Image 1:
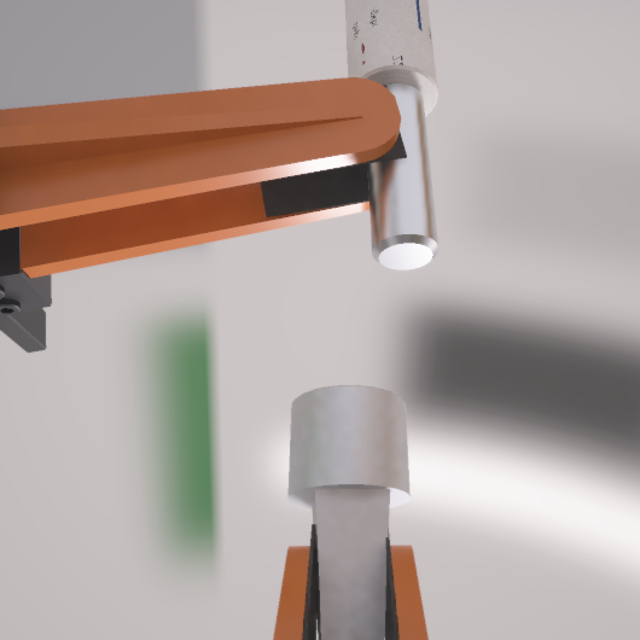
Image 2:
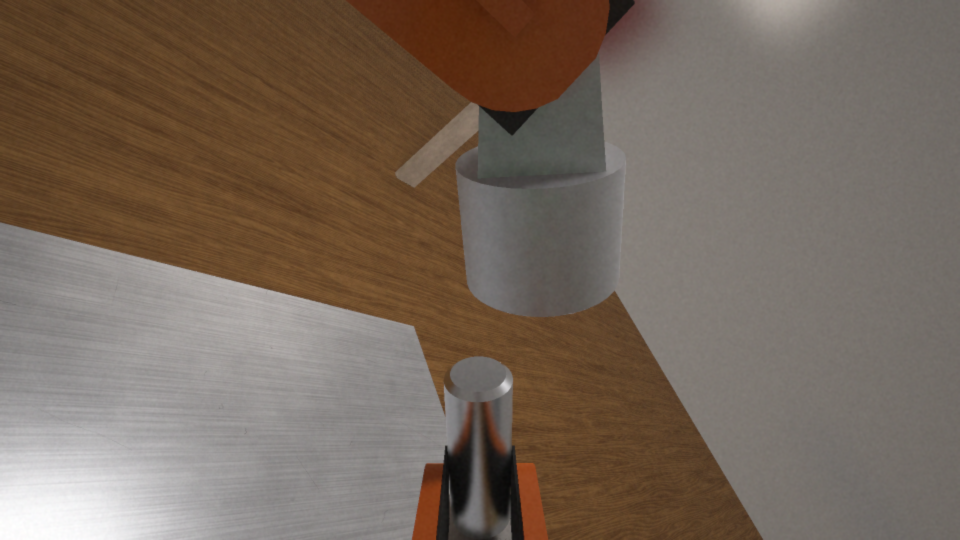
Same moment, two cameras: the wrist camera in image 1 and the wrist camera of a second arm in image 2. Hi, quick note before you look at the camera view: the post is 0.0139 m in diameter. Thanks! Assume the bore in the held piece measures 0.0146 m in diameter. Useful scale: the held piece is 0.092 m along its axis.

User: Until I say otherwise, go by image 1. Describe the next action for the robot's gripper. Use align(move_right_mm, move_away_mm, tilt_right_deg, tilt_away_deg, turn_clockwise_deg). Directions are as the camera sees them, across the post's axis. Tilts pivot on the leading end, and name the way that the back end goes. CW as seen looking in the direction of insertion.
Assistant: align(13.3, -9.2, 1, 4, 0)
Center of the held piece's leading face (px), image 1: [348, 405]
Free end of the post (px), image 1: [405, 257]
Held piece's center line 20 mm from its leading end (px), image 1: [349, 506]
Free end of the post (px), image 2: [478, 373]
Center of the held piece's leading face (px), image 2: [541, 275]
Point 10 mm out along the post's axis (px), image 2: [477, 331]
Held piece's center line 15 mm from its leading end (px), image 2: [539, 183]
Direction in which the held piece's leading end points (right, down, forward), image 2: [0.07, 0.87, 0.49]
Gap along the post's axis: 29 mm
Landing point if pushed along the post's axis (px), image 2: [535, 416]
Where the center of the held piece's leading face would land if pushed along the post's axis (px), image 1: [344, 281]
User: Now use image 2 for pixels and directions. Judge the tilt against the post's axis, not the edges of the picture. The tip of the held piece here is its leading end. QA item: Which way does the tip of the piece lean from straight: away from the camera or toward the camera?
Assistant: The tip leans 2° away from the camera.
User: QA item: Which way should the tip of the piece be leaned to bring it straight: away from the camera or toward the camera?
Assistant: The tip should be leaned 2° toward the camera.
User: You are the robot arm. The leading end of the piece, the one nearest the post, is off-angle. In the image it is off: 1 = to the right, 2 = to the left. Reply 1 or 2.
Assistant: 1
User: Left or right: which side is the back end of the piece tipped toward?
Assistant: Left
